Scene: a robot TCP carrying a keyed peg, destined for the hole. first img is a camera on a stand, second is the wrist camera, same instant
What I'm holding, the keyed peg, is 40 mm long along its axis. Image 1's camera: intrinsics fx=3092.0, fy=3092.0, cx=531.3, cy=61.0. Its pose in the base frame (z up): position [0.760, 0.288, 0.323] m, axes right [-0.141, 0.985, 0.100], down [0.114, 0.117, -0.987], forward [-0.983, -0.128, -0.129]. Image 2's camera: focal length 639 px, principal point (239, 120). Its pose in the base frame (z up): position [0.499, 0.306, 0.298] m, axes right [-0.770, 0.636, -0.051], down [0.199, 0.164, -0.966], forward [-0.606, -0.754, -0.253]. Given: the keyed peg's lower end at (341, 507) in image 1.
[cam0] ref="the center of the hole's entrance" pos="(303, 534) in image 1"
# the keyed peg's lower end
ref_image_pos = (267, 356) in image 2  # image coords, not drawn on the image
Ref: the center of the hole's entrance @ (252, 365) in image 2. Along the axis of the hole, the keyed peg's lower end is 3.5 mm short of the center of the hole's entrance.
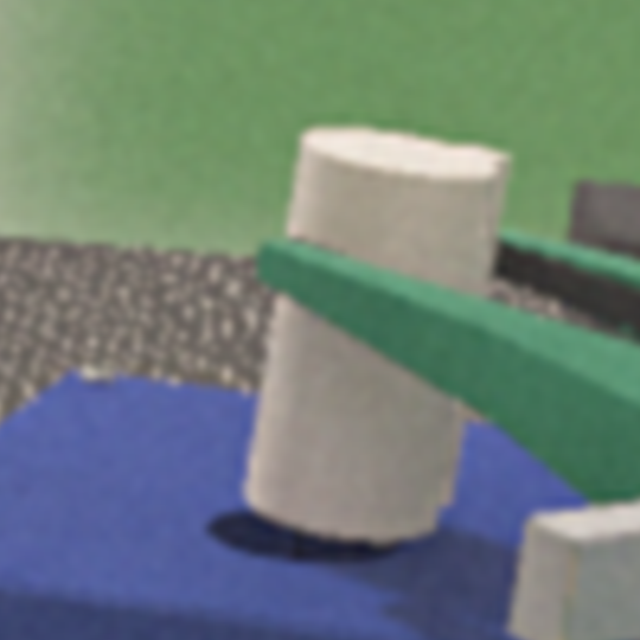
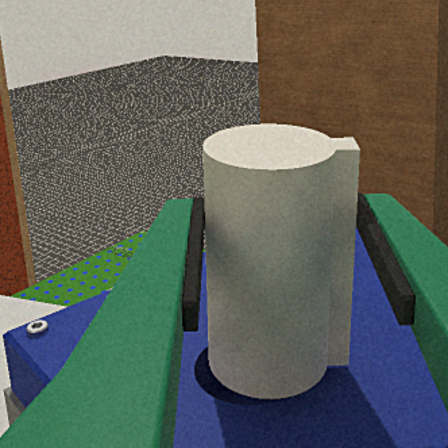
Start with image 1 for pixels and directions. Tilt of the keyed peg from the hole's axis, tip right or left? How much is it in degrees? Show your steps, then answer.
Tip at (341, 507)
30 mm back along its center line: (385, 243)
If it were straight, that would be at (366, 240)
The difference has a component of 18.7 px right
At about 9.21 px/mm, that's 18.7 / 9.21 = 2.0 mm
Its upper end leans asin(2.0 / 30) = 4° that way, so its tip points left
Final answer: left, 4°

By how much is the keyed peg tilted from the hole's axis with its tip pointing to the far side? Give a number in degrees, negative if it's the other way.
1

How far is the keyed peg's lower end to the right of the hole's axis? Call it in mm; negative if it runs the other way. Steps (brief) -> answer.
Tip at (341, 507), hole at (303, 534)
Gap along the axis ≈ 3.5 mm
Pushed straight in, it lands at (338, 537)
Its miss has a component of 34.8 px right
Scale that way ≈ 9.1 px/mm
Offset = 34.8 / 9.1 = 3.8 mm
Final answer: 3.8

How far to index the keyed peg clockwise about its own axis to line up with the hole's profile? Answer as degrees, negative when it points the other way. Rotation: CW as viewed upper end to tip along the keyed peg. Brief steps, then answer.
Across its tip, its midline runs from (254, 516) to (423, 498)
Matched to the hole, that would run from (317, 537) to (362, 479)
So it's rolled about 38° clockwise
Final answer: -38
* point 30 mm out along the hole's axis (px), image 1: (328, 267)
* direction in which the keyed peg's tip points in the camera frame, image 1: [-0.17, 0.98, 0.14]
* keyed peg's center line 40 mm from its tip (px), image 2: (269, 145)
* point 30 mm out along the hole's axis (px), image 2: (244, 213)
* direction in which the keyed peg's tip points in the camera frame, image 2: [0.01, 0.95, 0.30]
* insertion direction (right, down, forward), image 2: [0.05, 0.97, 0.25]
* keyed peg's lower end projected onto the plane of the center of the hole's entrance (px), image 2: (268, 373)

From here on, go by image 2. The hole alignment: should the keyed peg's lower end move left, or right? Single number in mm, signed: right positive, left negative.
-2.9

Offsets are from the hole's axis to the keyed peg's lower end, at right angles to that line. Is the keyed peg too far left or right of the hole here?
right
